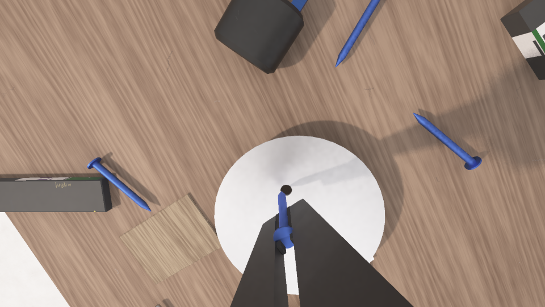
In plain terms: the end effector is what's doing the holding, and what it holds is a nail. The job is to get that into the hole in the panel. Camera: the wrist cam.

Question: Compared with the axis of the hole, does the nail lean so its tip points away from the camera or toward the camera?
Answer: toward
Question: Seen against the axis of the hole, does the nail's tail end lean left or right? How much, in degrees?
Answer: 3° right
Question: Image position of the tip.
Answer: (281, 191)
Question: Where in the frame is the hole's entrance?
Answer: (286, 190)
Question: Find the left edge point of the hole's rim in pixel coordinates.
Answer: (280, 189)
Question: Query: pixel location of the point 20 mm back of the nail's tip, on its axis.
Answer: (282, 206)
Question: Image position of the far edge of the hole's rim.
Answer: (285, 195)
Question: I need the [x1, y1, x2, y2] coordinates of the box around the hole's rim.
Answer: [280, 184, 291, 195]
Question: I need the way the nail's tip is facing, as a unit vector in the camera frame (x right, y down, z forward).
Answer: [0.00, -0.24, 0.97]
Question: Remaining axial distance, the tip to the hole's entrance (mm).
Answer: 4.7 mm
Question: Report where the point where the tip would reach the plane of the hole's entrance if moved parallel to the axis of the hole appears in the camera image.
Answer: (281, 189)
